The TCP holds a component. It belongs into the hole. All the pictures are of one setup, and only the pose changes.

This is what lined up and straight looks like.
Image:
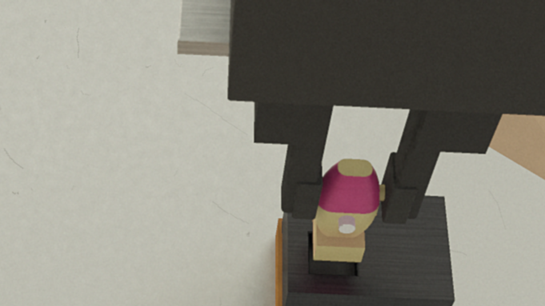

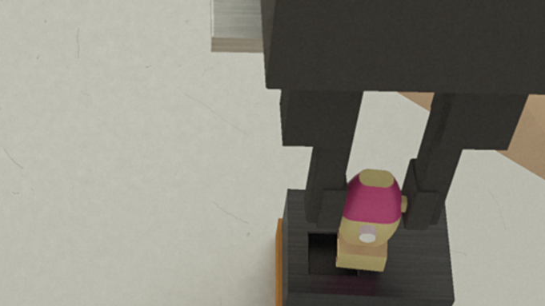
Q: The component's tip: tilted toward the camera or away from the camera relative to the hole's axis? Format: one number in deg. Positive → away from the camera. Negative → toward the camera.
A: +1

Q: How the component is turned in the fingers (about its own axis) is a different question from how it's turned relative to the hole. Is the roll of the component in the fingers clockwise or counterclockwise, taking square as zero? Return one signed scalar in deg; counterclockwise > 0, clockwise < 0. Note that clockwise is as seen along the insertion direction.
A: -7

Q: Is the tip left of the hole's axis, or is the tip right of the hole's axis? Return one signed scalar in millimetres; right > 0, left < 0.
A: +8.4
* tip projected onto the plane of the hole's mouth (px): (359, 253)
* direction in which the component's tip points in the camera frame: [0.01, 0.54, 0.84]
